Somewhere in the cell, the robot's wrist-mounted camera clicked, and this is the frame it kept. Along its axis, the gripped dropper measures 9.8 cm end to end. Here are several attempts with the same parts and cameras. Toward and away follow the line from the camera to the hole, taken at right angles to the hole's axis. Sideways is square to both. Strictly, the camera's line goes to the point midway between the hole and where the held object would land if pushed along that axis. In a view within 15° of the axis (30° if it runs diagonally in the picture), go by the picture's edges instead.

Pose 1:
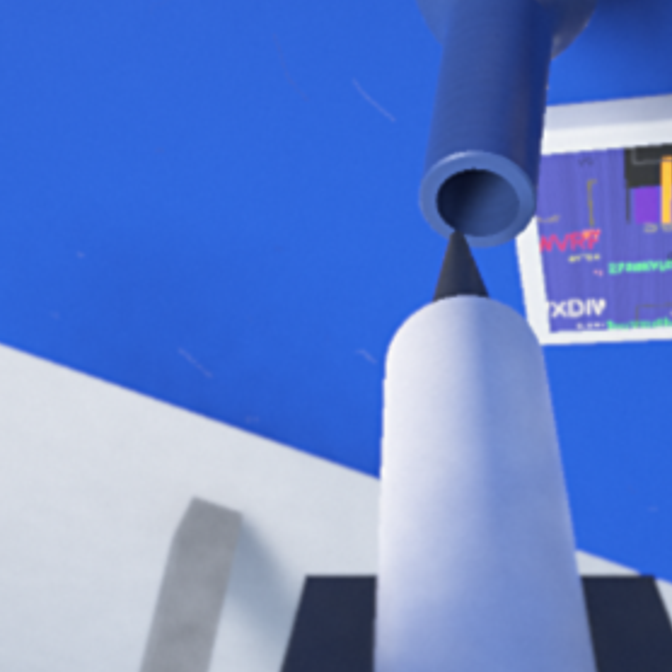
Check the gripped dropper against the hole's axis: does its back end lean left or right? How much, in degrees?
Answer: right, 5°

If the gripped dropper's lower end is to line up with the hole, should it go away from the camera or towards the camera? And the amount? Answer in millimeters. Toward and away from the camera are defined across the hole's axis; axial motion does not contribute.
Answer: away, 2 mm

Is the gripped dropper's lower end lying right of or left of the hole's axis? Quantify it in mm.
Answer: left, 2 mm

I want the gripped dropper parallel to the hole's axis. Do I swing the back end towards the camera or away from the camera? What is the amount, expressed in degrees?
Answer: away, 21°

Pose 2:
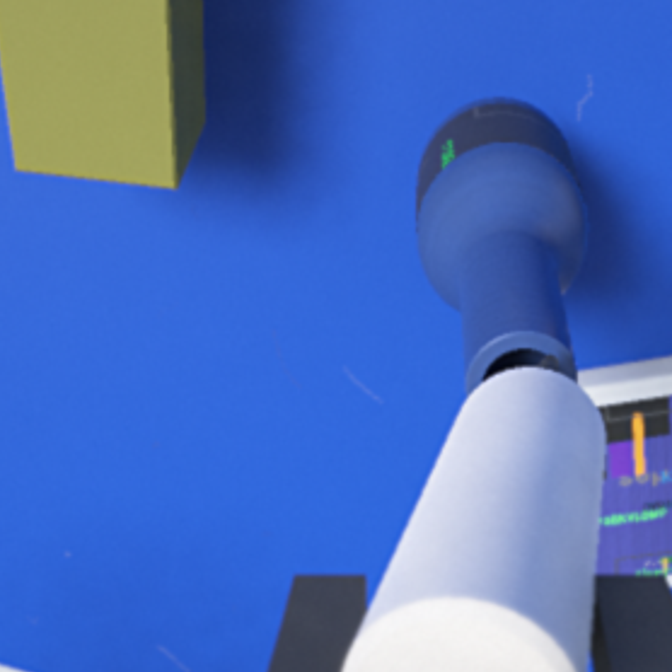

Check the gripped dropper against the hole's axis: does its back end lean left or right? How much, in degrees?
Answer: left, 7°

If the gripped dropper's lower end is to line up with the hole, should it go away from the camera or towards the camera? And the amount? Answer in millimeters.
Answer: away, 3 mm

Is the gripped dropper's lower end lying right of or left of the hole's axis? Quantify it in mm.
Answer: right, 5 mm

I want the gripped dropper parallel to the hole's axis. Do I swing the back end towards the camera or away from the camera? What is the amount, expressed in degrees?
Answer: away, 15°

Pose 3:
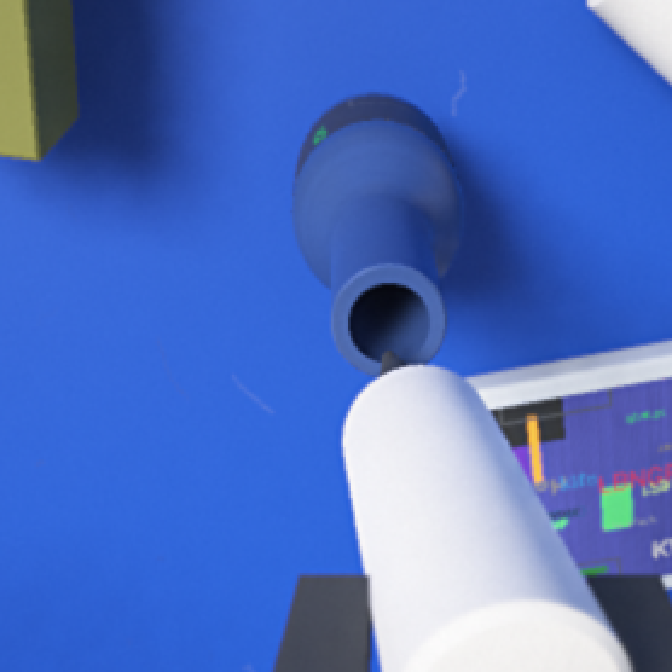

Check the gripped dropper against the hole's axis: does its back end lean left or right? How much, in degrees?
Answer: right, 4°

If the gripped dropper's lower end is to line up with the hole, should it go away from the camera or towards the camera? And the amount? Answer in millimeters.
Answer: towards, 5 mm

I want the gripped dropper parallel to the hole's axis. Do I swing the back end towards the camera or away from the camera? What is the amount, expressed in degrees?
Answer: away, 7°

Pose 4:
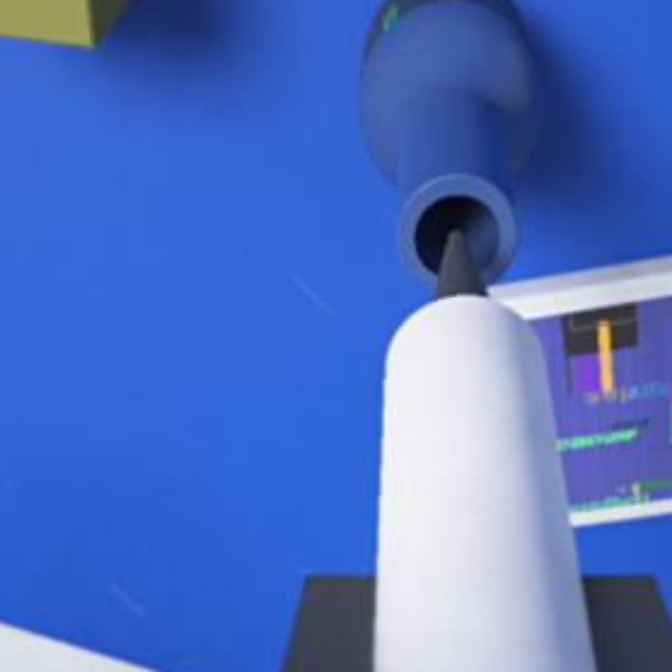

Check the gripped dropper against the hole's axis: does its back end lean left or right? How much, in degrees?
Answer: 0°

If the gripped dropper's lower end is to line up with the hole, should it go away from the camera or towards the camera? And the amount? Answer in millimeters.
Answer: 0 mm

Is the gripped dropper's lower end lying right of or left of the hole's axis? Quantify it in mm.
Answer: 0 mm

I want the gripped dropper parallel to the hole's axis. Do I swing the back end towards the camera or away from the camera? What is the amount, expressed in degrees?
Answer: 0°

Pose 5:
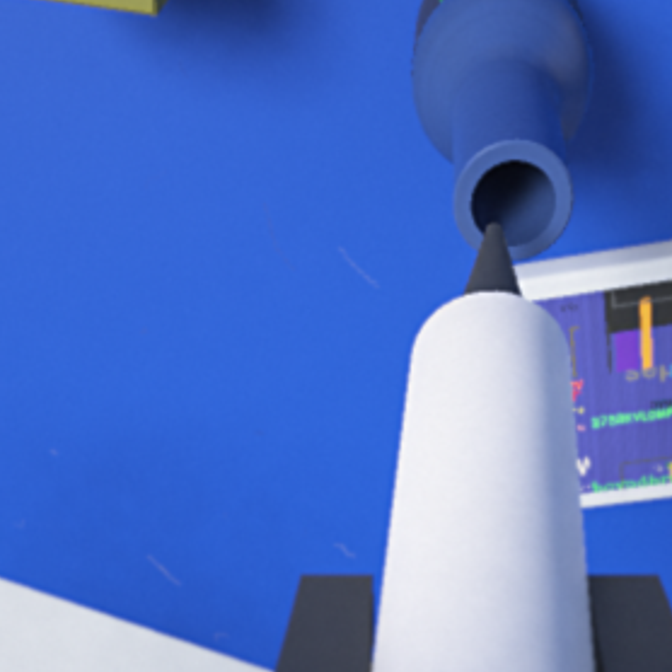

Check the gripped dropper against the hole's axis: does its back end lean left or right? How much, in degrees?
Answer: left, 2°

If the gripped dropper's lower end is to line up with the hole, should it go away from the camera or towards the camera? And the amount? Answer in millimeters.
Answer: towards, 1 mm

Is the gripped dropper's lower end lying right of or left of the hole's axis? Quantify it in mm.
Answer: left, 3 mm

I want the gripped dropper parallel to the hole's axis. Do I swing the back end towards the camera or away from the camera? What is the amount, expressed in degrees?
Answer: 0°

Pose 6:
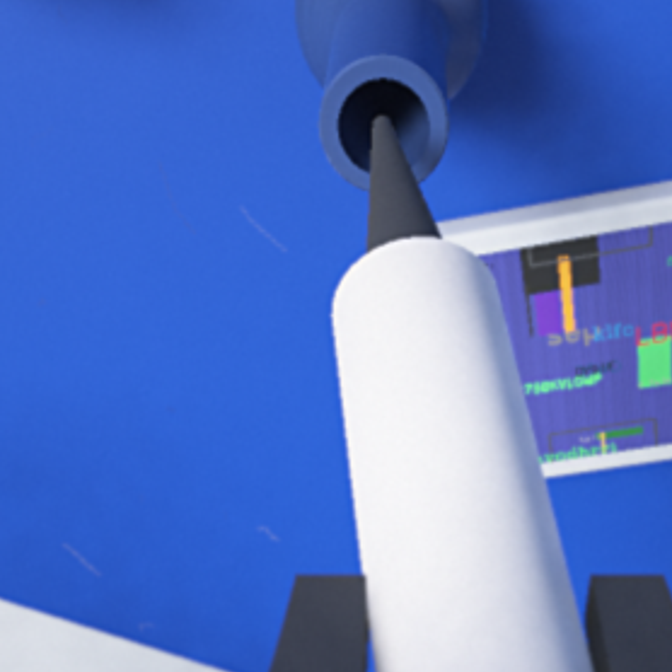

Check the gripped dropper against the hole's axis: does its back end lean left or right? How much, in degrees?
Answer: right, 8°

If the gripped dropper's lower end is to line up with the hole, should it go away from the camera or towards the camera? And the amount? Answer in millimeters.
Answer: away, 2 mm

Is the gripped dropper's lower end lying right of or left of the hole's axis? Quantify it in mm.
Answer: 0 mm

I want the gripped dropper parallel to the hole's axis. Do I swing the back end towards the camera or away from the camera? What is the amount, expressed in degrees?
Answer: towards, 12°

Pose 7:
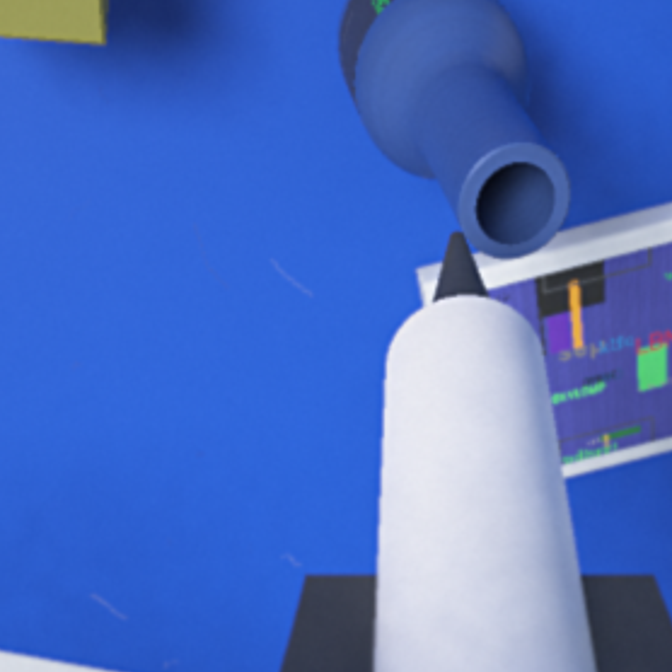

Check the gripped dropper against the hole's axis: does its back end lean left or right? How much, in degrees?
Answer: left, 9°

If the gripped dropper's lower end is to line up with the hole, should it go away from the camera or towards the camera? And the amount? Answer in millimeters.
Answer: away, 6 mm

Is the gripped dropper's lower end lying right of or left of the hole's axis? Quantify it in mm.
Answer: left, 10 mm

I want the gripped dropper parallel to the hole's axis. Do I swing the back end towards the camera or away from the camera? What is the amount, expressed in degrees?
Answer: away, 6°
